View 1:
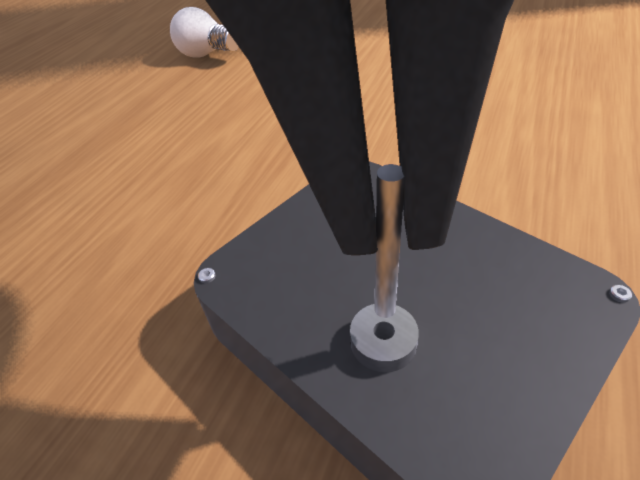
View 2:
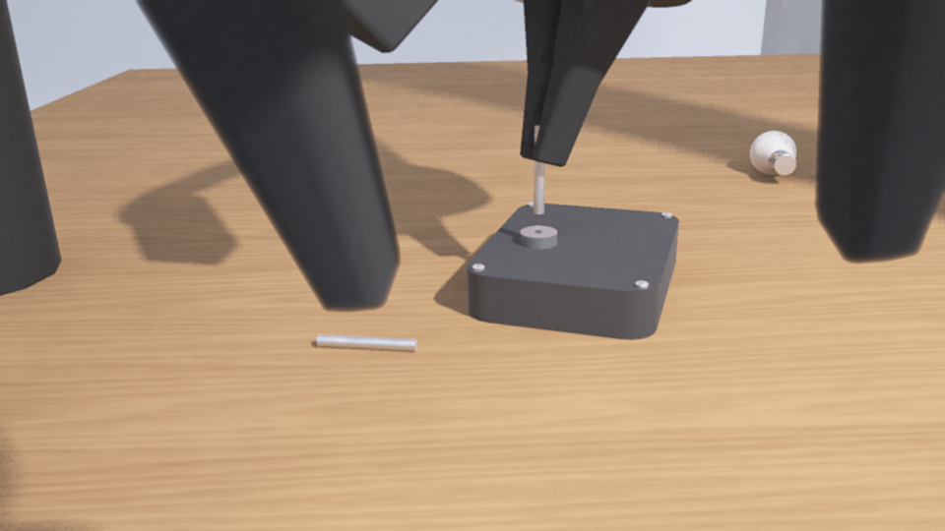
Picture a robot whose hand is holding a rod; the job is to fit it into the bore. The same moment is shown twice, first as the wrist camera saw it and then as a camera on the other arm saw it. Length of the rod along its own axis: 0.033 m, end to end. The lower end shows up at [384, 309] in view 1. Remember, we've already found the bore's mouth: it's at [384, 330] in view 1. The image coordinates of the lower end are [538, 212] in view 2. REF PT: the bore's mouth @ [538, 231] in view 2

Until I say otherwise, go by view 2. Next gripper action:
It's lined up and straight, so slide it straight in.
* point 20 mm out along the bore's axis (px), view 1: [386, 268]
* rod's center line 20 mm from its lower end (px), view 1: [388, 237]
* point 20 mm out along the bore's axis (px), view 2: [539, 181]
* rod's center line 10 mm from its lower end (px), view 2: [539, 187]
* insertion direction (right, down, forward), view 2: [0.02, 0.93, 0.37]
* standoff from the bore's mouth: 8 mm
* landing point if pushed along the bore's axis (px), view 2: [538, 231]
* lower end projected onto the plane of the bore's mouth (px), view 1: [384, 330]
